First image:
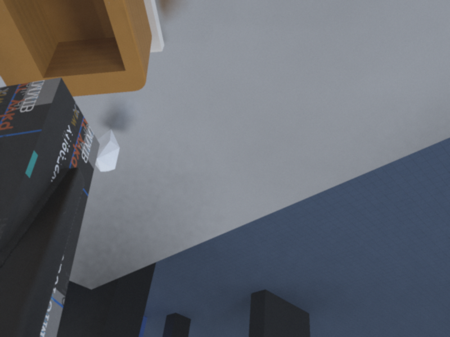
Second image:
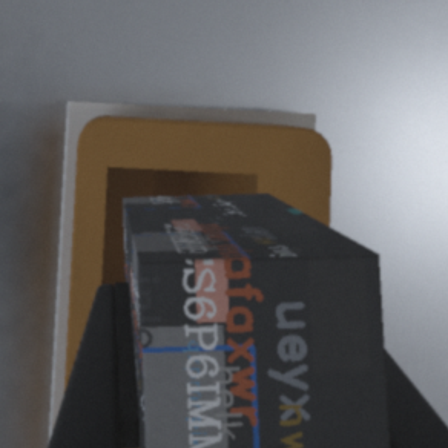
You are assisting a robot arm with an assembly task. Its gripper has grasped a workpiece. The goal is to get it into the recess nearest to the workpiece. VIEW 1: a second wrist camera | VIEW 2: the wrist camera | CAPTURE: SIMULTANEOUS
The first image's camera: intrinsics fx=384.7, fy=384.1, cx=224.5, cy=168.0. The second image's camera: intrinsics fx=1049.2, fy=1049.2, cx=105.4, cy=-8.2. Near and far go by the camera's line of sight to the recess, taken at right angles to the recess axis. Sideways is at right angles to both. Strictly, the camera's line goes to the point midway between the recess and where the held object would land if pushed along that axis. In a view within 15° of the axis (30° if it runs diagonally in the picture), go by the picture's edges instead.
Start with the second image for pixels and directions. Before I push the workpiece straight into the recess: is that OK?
Not yet. Twist the workpiece 5° clockwise, as seen from its back end. Then slide it straight in.
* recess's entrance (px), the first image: (68,36)
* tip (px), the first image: (40,119)
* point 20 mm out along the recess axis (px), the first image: (55,70)
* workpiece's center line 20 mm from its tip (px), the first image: (19,173)
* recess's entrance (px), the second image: (179,247)
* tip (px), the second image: (198,269)
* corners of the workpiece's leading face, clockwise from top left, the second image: (122,197), (267,193), (274,342), (127,347)
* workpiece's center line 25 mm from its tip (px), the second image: (214,296)
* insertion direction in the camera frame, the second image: [-0.01, 0.10, 0.99]
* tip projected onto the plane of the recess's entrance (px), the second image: (179,238)
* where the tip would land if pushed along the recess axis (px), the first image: (70,41)
